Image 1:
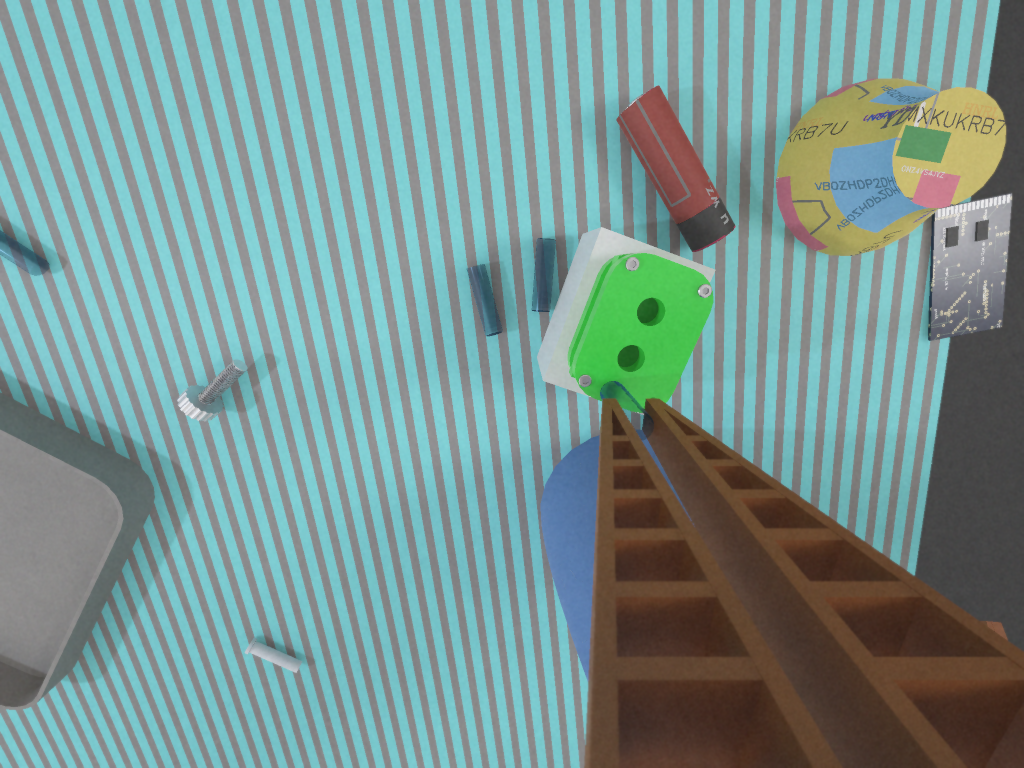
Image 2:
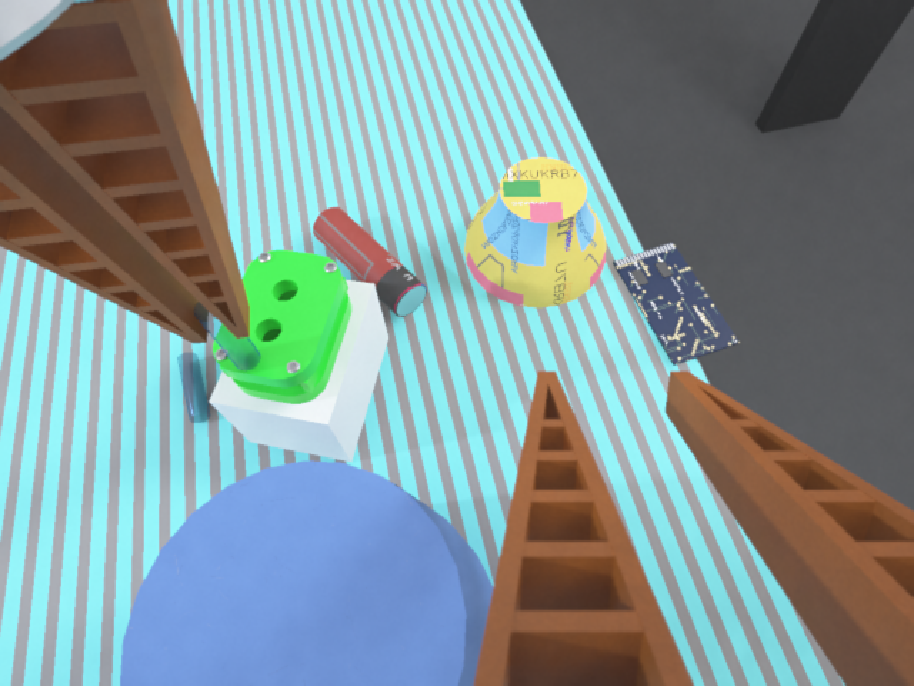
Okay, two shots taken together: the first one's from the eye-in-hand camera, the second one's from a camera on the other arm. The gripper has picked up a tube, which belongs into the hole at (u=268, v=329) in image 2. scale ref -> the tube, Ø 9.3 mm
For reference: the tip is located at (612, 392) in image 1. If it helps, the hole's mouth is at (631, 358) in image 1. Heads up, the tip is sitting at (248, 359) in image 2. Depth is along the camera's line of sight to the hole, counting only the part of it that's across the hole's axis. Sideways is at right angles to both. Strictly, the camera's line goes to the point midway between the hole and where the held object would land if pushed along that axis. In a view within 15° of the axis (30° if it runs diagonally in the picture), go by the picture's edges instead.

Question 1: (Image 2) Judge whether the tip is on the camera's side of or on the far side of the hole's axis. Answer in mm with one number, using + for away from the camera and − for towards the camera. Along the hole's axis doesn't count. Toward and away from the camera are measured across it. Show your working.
Image 2: tip at (248, 359), hole at (268, 329)
Image 1: tip at (612, 392), hole at (631, 358)
Let g be the gap along the axis, d the offset away from image 2's camera, and s the offset to the right in image 2
s ≈ -11.8 mm
In image 2 it looks -5.7 mm out along the axis: 0.58 g + 0.82 d + 0.04 s = -5.7
In image 1 it looks 3.0 mm out along the axis: 0.33 g - 0.88 d + 0.34 s = 3.0
Solving: g = 1.5 mm, d = -7.4 mm
So: -7.4
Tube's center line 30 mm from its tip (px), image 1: (633, 421)
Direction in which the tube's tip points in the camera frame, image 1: [0.00, -0.26, 0.97]
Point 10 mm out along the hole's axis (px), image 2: (259, 315)
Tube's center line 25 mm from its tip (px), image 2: (221, 324)
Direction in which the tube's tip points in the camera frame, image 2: [0.03, 0.48, 0.88]
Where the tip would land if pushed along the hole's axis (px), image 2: (249, 361)
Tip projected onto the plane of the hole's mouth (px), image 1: (611, 391)
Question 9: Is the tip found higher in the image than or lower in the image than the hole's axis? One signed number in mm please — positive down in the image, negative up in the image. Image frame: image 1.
12.4
